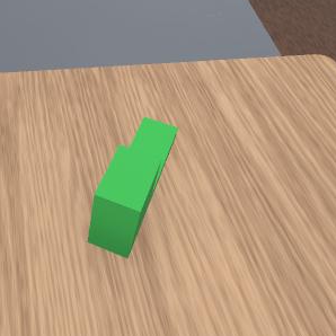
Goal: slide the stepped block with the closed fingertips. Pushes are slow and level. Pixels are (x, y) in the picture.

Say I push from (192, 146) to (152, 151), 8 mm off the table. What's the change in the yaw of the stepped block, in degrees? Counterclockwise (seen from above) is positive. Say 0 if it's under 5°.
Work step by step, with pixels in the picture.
In the picture, it goes mostly left.
The center of mass is at (131, 187). Projected to the push's height, it's at (128, 198).
The push's line passes above the center of mass.
Pushing left, above the center of mass, turns it counterclockwise.
Answer: 21
